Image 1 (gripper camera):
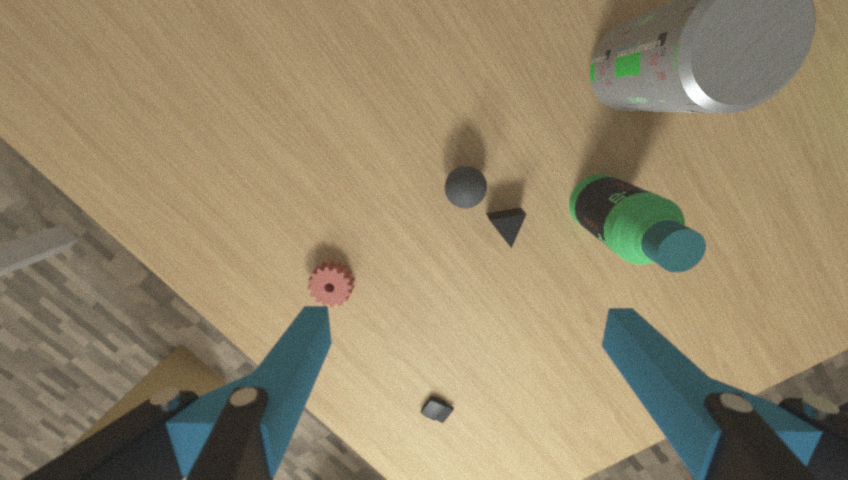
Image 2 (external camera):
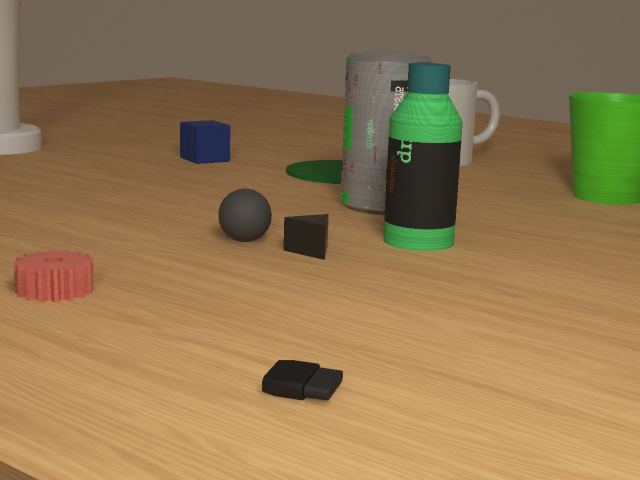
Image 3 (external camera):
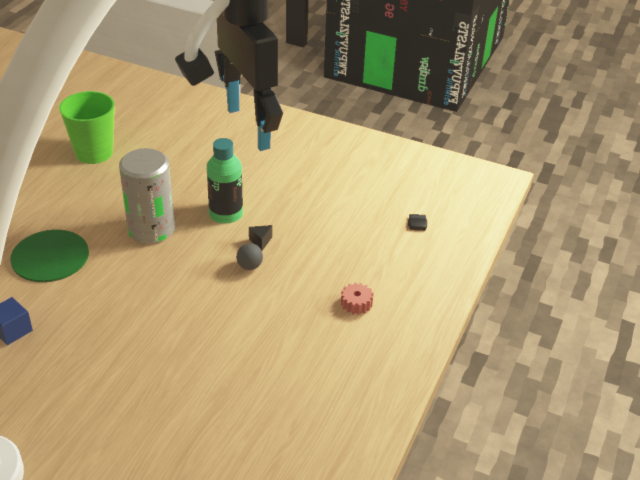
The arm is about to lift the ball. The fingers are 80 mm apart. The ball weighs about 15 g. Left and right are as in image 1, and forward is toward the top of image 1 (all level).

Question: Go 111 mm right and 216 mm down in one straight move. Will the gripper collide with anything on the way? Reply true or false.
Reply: true
